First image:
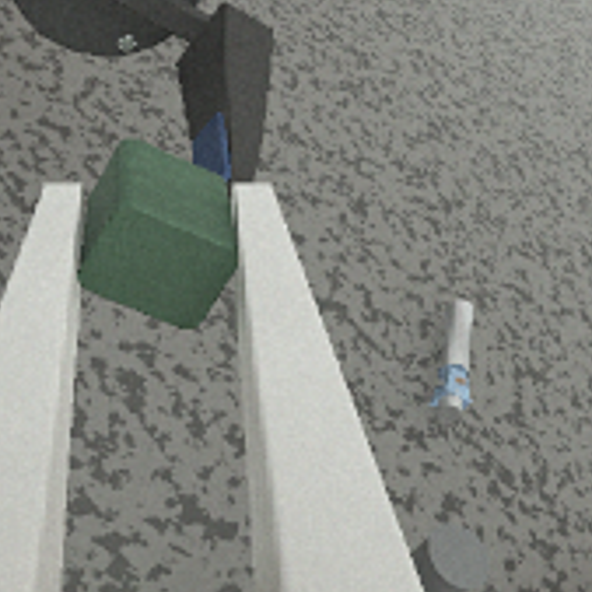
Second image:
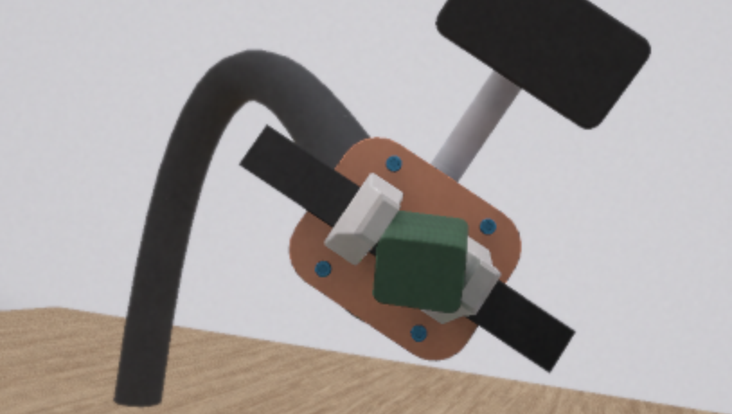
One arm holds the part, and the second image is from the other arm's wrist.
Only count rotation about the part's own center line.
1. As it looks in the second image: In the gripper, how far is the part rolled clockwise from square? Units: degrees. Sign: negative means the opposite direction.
-26.9
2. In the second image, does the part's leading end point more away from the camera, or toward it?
Toward
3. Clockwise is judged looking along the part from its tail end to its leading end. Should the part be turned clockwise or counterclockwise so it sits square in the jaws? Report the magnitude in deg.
26.9° counterclockwise
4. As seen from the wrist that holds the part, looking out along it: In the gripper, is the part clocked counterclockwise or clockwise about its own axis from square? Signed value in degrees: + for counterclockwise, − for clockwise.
-26.9
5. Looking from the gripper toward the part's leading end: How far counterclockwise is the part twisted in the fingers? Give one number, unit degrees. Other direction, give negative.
-26.9
